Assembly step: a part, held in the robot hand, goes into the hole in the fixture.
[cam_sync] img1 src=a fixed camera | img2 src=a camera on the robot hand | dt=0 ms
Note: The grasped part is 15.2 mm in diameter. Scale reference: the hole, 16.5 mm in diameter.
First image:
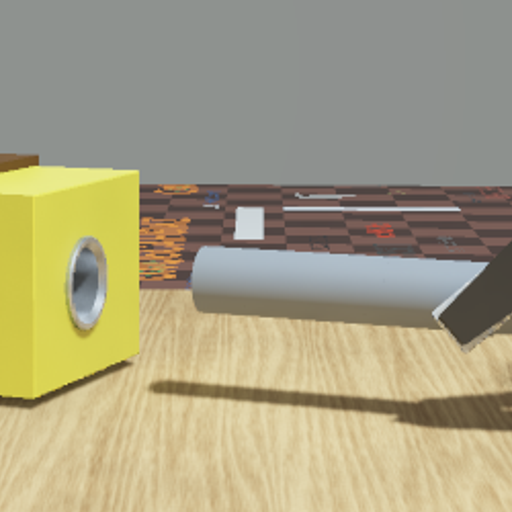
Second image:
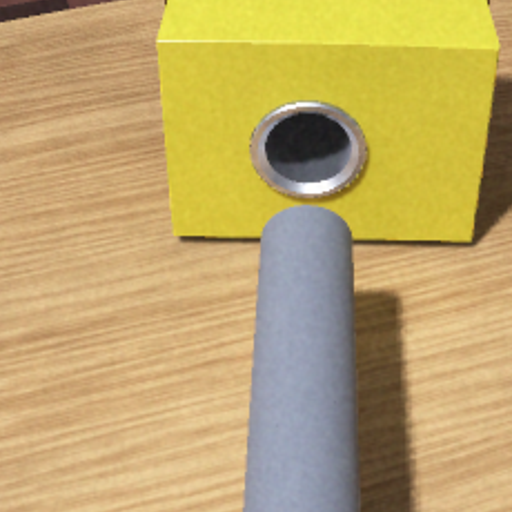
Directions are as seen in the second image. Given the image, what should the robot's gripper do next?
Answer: Shift the part 3 mm away from the viewer. Then push it straight in.
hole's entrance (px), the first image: x=89, y=283
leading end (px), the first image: x=203, y=279
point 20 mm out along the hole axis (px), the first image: x=168, y=288
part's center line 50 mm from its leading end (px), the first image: x=417, y=293
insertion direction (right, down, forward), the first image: [-0.89, -0.02, 0.45]
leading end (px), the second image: x=306, y=241
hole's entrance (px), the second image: x=308, y=153
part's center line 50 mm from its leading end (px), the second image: x=302, y=488
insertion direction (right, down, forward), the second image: [0.01, -0.67, 0.74]
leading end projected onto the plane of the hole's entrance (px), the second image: x=308, y=142
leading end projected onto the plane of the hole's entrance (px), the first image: x=89, y=272
